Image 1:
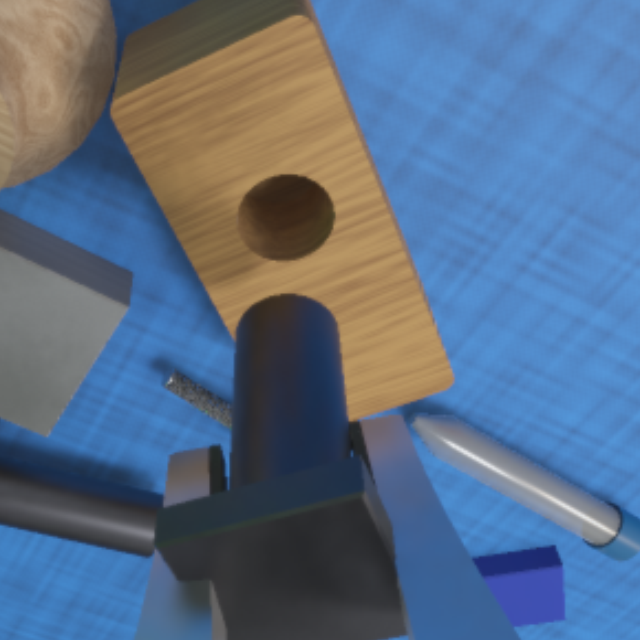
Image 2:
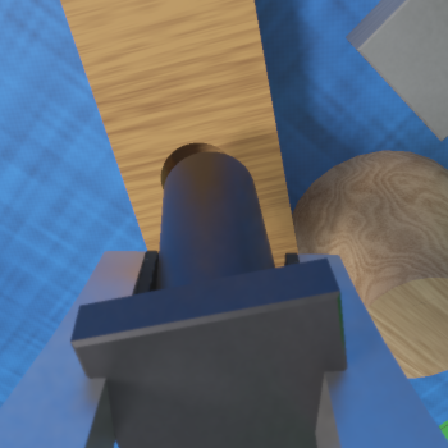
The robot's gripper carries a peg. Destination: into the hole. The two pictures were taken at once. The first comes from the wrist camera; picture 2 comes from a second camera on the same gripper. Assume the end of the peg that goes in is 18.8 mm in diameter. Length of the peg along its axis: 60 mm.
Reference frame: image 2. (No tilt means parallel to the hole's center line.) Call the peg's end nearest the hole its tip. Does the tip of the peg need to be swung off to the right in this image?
Yes.
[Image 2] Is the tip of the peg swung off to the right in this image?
No.
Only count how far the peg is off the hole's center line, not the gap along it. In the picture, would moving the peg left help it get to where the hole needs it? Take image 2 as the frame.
Yes
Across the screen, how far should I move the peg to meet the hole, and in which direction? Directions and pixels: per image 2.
2.4 mm to the left
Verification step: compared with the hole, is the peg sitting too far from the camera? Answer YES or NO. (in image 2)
NO
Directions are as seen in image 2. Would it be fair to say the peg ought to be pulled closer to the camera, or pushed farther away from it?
pushed
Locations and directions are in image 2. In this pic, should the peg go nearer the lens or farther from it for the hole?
Farther
